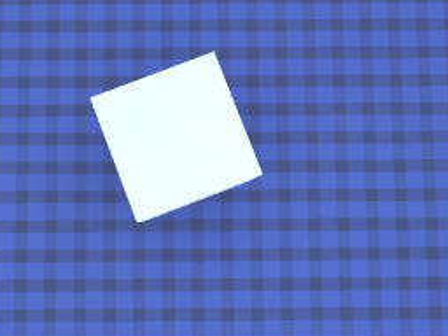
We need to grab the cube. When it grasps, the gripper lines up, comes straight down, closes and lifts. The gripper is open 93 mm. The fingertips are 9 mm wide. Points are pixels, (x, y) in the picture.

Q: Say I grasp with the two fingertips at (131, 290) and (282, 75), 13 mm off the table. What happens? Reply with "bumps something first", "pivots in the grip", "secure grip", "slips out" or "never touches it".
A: slips out
